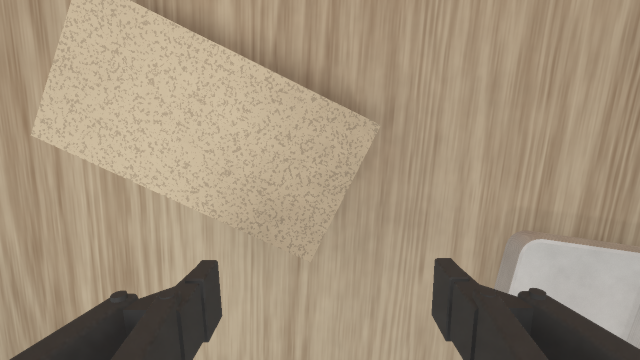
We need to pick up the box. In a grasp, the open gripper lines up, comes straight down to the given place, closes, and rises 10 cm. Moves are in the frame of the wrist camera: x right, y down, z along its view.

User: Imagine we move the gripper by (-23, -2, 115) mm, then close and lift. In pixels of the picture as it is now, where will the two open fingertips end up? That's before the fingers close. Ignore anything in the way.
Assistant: (237, 235) and (349, 234)

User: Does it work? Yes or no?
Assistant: No

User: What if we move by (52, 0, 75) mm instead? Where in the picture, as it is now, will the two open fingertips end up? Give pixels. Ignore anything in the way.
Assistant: (339, 248) and (473, 247)

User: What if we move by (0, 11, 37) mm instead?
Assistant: (242, 286) and (407, 284)

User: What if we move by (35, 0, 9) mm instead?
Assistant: (308, 281) and (507, 280)
